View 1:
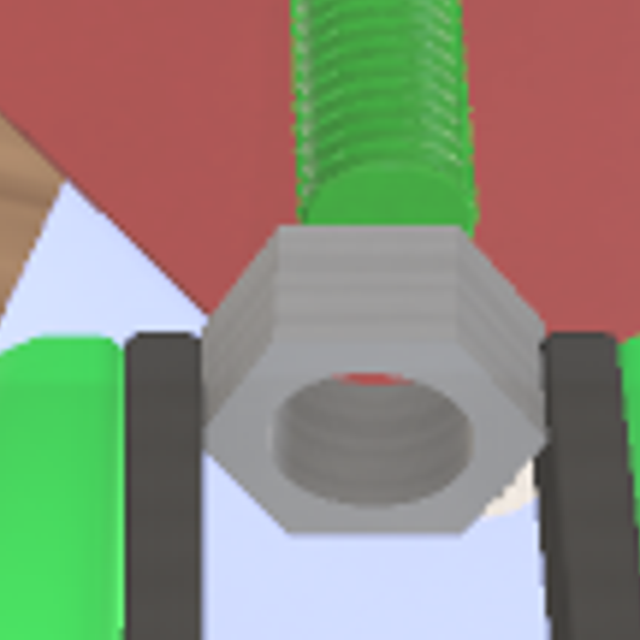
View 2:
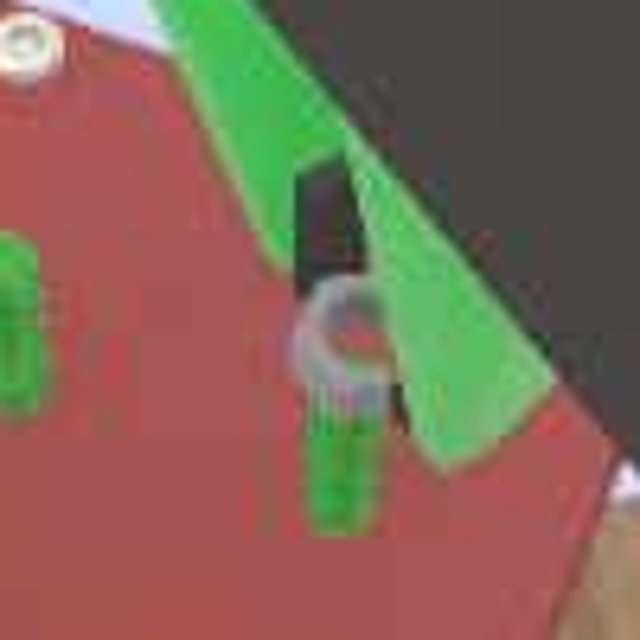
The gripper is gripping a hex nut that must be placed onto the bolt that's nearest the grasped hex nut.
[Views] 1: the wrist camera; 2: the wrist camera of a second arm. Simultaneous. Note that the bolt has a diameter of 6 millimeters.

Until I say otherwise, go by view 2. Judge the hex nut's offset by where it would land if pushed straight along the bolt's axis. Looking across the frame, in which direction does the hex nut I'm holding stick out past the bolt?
To the right.

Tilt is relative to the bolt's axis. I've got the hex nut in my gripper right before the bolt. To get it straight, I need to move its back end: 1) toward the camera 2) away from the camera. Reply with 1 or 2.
2
